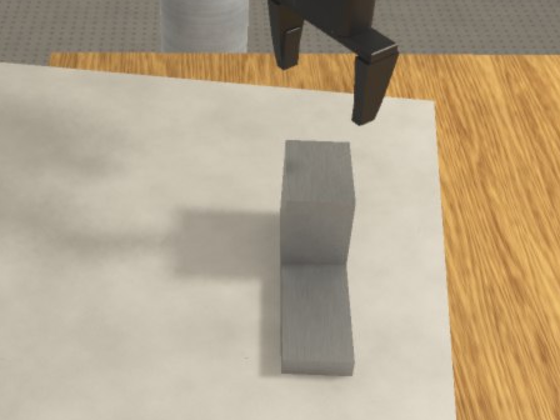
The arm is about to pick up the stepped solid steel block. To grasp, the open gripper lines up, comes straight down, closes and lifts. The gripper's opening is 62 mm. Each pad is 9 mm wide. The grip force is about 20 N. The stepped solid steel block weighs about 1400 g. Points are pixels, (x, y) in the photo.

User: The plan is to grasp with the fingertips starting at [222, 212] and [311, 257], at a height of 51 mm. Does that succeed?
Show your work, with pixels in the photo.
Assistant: Way in: clear.
Between the pads: nothing. They close 15 mm to the side of it.
Answer: No.
